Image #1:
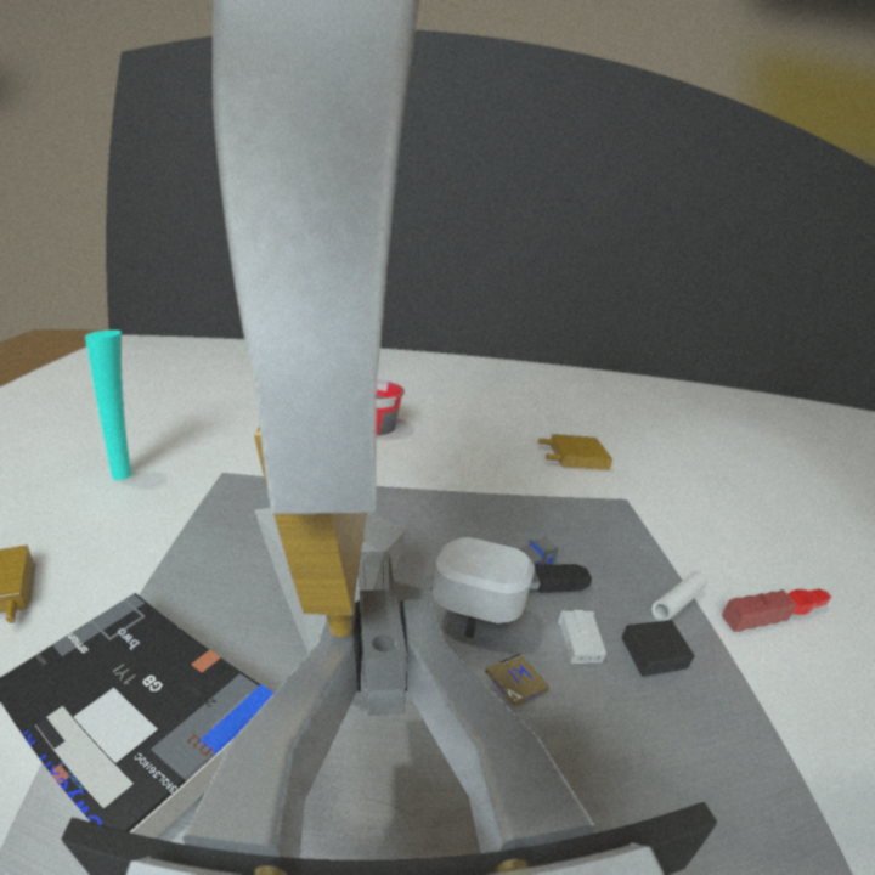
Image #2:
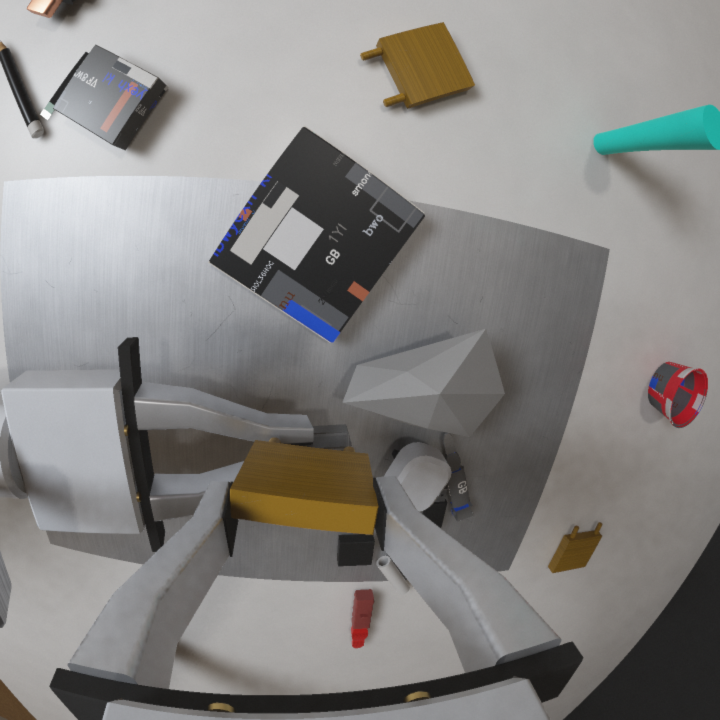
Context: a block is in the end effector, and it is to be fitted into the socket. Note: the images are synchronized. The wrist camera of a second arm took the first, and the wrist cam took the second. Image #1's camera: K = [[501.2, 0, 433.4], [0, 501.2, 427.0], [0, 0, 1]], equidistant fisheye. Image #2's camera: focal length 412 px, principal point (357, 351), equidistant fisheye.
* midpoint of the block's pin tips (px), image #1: (348, 582)
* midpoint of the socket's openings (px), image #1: (378, 598)
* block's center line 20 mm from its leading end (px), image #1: (336, 523)
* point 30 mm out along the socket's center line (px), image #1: (378, 501)
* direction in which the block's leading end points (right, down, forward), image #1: [0.04, 0.88, 0.47]
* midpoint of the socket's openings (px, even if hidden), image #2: (306, 458)
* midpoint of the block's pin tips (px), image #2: (312, 447)
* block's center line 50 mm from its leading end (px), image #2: (303, 503)
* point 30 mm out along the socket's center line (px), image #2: (308, 495)
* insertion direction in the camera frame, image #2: [-0.14, -0.26, 0.96]
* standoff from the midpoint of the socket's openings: 4 mm
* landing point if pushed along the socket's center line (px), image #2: (311, 443)
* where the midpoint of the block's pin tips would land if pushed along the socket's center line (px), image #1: (349, 592)
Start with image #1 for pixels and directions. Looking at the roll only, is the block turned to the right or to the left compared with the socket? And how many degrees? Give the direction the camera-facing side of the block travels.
left, 9 degrees
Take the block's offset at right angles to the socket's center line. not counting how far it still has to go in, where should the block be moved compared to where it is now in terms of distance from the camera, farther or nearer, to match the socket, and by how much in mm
nearer, 3 mm
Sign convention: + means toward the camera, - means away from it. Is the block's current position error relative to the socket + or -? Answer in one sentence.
The error is -.
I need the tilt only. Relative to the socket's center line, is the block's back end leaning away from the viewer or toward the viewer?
toward
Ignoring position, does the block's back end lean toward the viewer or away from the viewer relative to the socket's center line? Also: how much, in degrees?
toward, 5 degrees
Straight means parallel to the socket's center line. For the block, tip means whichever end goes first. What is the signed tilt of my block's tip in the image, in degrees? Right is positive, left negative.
6°
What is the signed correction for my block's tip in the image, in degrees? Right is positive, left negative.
-6°
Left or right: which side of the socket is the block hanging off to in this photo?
left
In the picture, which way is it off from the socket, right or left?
left
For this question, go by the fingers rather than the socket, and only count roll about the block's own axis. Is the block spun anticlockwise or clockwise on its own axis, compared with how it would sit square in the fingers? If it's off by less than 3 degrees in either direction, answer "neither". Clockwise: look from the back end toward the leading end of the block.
clockwise
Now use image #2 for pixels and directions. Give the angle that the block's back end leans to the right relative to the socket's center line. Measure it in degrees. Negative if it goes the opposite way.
-5
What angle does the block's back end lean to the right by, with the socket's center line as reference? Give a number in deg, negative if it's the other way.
-5
